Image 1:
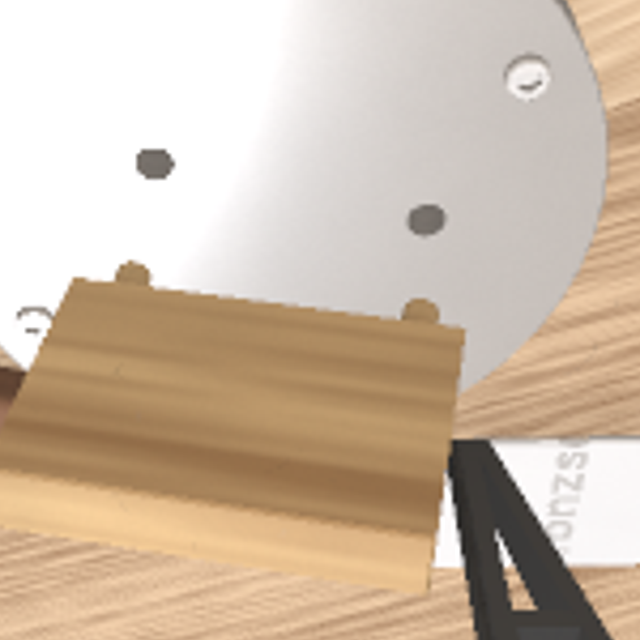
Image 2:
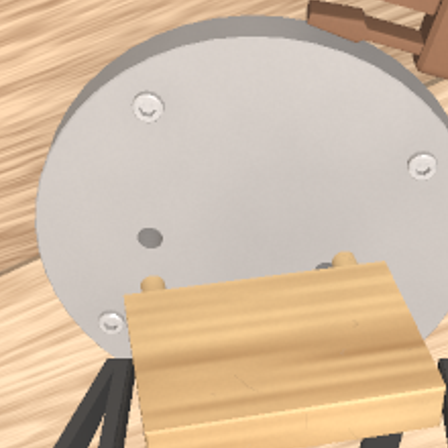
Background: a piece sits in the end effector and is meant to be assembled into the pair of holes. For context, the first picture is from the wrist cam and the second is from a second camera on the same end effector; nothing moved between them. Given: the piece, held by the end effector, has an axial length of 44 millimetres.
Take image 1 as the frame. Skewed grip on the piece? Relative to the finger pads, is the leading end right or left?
right
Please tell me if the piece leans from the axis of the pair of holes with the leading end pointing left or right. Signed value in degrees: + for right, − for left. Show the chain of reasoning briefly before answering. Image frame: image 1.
Leading end at [276, 291]
30 mm back along its center line: [230, 445]
If it were straight, that would be at [283, 449]
The difference has a component of 53.1 px left
At about 8.59 px/mm, that's 53.1 / 8.59 = 6.2 mm
Its back end leans asin(6.2 / 30) = 12° that way, so its leading end points right
Answer: +12
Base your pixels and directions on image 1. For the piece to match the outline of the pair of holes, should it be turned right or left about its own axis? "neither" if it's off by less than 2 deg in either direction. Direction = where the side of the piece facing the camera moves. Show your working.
Across its leading end, its midline runs from [118, 270] to [439, 312]
Matched to the pair of holes, that would run from [121, 240] to [430, 342]
So it's rolled about 14° left
Answer: right
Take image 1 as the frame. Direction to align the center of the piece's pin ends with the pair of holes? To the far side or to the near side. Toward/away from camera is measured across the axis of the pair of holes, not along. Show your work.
Image 1: leading end at [276, 291], pair of holes at [292, 192]
Image 2: leading end at [248, 271], pair of holes at [239, 255]
Let g be the gap along the axis, d the offset away from image 1's camera, and s the offset to the right in image 1
s ≈ -2.9 mm
In image 1 it looks 12.6 mm out along the axis: 0.56 g + 0.83 d + 0.01 s = 12.6
In image 2 it looks 2.9 mm out along the axis: 0.59 g - 0.8 d + 0.12 s = 2.9
Solving: g = 13.6 mm, d = 6.0 mm
Answer: near side
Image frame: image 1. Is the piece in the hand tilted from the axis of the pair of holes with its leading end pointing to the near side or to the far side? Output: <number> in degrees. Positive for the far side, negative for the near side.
+1
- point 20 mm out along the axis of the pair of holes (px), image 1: [298, 282]
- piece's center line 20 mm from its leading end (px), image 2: [269, 336]
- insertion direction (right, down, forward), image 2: [0.00, -0.67, 0.75]
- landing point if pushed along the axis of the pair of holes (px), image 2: [250, 231]
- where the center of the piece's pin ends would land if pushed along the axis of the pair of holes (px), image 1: [273, 230]
